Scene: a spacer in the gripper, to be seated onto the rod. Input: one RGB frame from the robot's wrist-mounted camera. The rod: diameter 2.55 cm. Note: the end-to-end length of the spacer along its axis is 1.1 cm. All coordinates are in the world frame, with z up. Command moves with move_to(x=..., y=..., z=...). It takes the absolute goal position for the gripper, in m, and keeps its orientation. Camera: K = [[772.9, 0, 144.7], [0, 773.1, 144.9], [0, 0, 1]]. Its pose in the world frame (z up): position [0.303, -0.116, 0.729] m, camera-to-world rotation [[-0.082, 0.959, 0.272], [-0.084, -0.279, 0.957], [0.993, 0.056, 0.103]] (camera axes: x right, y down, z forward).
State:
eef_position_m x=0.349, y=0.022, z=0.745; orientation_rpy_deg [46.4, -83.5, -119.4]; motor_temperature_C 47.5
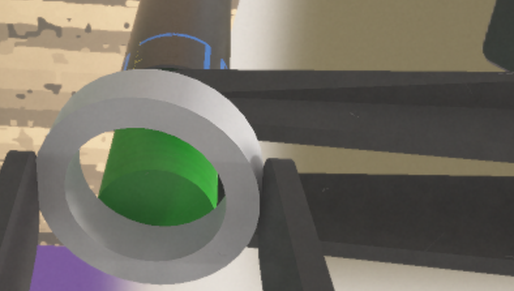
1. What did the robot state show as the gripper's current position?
x=0.349, y=0.022, z=0.745

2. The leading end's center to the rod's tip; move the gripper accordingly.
move_to(x=0.363, y=0.028, z=0.747)
